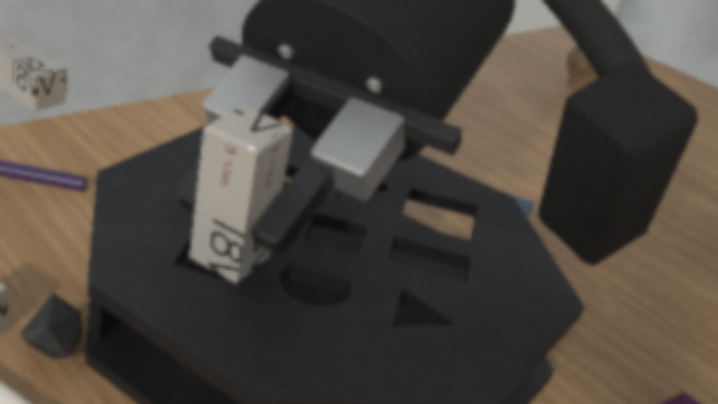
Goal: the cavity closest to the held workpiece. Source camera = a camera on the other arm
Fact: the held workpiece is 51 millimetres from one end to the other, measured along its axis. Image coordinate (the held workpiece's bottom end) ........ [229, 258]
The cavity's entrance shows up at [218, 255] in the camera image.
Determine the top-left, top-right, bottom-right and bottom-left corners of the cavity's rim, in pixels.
[197, 227], [262, 246], [241, 284], [172, 264]
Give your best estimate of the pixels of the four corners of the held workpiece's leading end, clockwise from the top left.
[193, 259], [224, 236], [265, 258], [235, 283]
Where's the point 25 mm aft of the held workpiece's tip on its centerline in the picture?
[238, 197]
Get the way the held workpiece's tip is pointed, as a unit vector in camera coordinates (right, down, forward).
[-0.09, 0.76, 0.65]
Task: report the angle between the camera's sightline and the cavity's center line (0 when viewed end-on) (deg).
55°
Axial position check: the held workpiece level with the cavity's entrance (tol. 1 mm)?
yes
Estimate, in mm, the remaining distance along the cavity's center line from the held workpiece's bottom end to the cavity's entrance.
0.9 mm
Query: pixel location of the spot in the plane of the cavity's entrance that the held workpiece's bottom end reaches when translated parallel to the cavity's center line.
[229, 260]
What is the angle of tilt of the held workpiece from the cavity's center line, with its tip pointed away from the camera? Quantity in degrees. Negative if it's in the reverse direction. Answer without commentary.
4
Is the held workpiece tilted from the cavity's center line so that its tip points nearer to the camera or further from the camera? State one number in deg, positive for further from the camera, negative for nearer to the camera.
4
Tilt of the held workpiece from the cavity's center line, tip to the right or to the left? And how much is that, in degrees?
0°
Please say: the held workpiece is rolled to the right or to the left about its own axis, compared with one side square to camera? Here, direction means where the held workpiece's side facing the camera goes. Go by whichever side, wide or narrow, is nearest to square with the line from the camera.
left
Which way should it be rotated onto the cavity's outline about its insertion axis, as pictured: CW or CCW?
CCW
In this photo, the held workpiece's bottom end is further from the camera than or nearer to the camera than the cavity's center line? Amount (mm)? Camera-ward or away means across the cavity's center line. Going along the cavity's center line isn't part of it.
nearer, 2.5 mm
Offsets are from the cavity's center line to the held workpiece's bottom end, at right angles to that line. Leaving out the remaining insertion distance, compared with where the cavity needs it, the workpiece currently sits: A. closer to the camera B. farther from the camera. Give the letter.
A
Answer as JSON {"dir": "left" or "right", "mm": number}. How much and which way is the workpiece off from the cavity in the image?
{"dir": "right", "mm": 3.9}
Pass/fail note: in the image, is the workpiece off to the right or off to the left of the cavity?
Off to the right
